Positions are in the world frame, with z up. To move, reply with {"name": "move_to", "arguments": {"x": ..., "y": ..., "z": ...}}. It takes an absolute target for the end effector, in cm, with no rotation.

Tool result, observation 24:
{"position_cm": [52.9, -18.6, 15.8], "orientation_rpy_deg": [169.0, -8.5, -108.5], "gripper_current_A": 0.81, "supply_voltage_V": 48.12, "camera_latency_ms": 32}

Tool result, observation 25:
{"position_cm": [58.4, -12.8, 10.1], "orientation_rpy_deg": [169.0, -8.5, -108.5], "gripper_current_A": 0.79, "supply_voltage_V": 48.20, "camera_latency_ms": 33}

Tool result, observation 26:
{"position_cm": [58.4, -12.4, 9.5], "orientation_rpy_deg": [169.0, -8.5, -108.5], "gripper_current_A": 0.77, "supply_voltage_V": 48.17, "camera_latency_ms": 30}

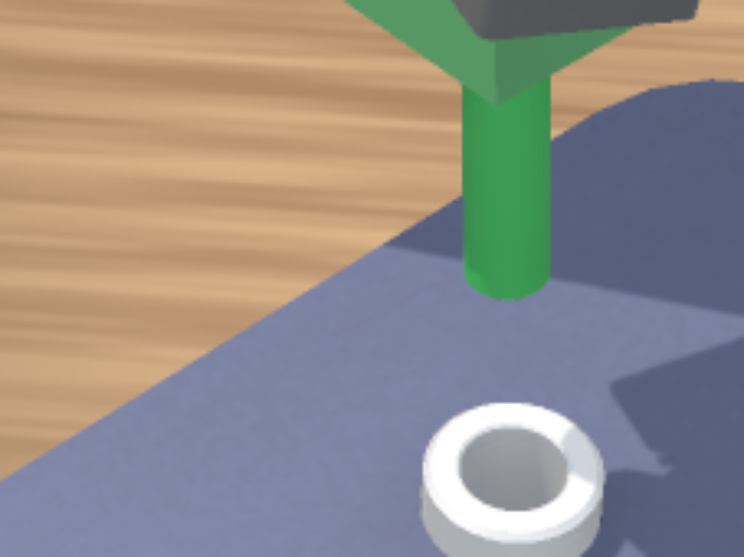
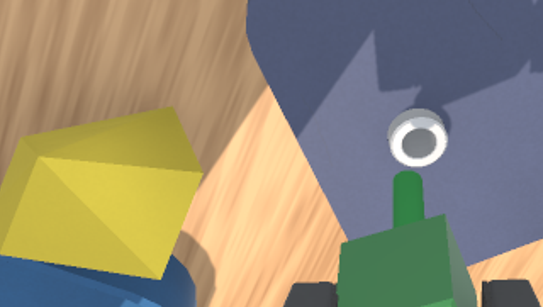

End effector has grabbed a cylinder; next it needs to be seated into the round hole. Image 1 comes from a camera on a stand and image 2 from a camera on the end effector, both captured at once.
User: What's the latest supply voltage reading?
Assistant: 48.17 V
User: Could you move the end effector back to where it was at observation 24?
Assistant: {"name": "move_to", "arguments": {"x": 52.9, "y": -18.6, "z": 15.8}}
